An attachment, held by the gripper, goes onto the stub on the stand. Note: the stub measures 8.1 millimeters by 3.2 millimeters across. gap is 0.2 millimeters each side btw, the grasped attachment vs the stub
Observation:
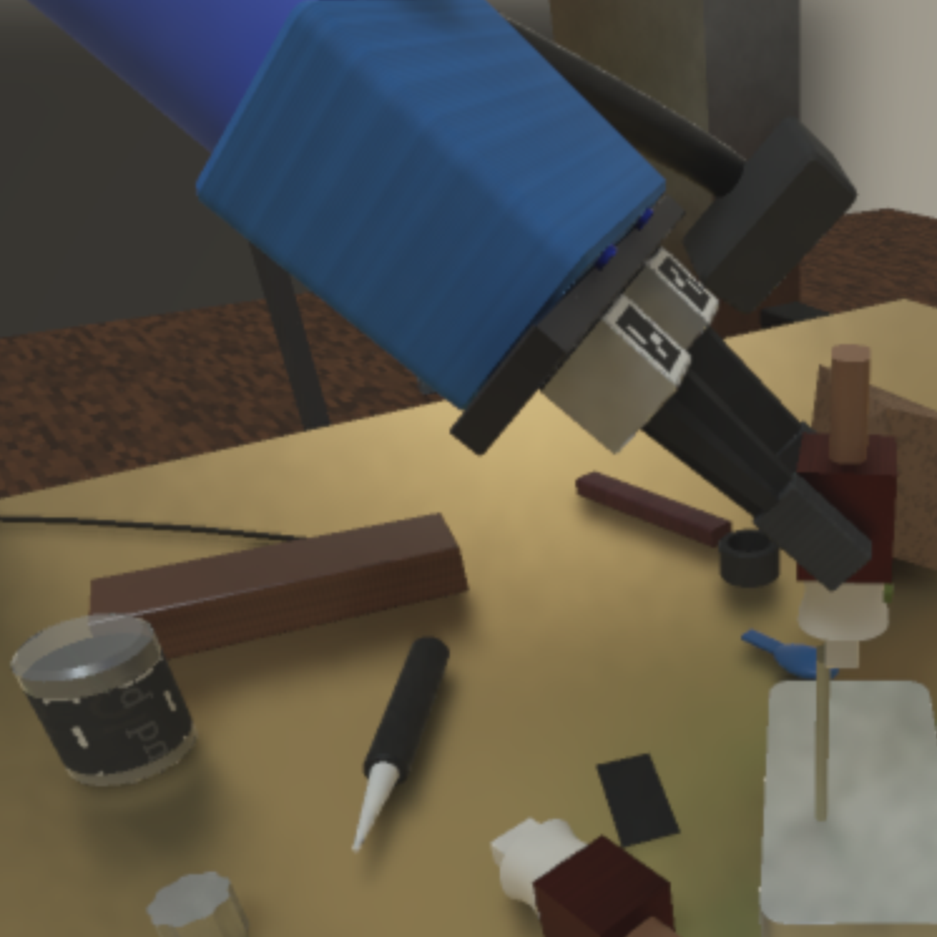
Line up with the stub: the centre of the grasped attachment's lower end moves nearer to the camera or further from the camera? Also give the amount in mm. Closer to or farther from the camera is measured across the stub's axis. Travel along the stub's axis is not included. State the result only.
0.1 mm nearer
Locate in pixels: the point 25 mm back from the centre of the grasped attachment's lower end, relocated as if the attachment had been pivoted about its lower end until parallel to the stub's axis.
(845, 560)
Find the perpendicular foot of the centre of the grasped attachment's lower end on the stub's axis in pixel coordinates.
(823, 653)
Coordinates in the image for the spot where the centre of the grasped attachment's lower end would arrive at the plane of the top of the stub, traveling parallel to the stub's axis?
(842, 654)
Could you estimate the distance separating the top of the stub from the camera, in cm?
23.6 cm
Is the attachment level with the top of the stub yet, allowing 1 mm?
yes
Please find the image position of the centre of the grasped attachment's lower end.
(842, 653)
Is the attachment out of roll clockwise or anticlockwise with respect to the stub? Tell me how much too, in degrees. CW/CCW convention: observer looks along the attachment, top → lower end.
3.6° clockwise
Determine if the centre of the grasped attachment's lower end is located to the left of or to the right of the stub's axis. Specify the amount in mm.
4.5 mm right
